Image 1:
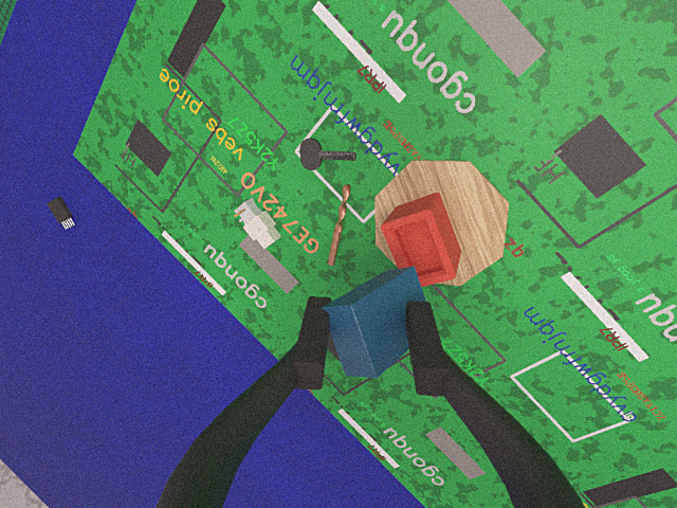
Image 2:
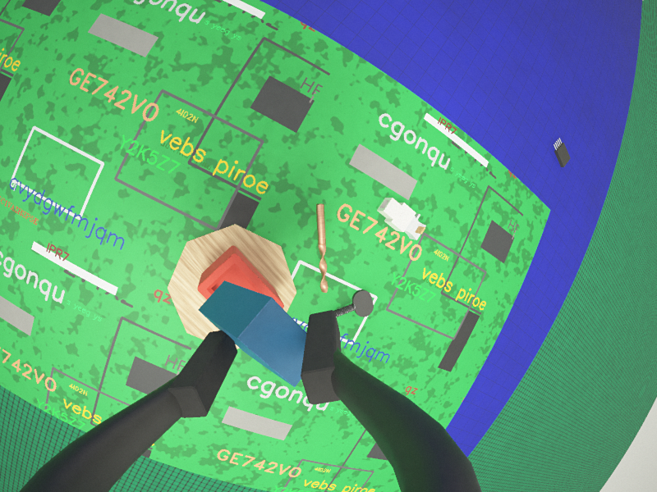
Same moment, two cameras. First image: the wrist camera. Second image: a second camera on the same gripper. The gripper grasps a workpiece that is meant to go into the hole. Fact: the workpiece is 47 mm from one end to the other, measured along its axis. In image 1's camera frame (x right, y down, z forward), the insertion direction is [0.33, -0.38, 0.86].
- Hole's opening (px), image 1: (417, 251)
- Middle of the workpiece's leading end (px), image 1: (409, 297)
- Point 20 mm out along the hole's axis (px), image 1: (411, 265)
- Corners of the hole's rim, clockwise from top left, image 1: (393, 231), (423, 222), (442, 271), (412, 279)
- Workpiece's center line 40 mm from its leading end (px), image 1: (359, 334)
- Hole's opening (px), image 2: (241, 297)
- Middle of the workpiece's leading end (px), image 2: (233, 317)
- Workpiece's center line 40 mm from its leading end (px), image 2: (274, 339)
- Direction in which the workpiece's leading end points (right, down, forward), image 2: [-0.60, -0.03, 0.80]
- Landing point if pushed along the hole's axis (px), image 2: (231, 292)
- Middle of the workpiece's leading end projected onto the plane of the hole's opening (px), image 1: (424, 260)

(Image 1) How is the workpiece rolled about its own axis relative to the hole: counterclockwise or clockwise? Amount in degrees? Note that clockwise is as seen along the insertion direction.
0°

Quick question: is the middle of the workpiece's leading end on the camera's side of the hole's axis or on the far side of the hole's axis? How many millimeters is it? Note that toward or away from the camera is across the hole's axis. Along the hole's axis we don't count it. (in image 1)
Far side, 3.6 mm

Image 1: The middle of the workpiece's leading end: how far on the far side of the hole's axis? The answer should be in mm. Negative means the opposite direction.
3.6

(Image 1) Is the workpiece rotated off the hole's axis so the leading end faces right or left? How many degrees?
Right, 20°

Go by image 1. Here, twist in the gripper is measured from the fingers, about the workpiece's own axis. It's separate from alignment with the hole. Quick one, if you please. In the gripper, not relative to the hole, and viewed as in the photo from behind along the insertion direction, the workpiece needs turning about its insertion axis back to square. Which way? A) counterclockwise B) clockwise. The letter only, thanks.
B

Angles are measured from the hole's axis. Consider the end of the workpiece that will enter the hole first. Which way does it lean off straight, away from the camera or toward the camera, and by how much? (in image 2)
Away from the camera, 3°

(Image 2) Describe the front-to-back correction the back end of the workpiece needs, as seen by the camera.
Leaning away from the camera
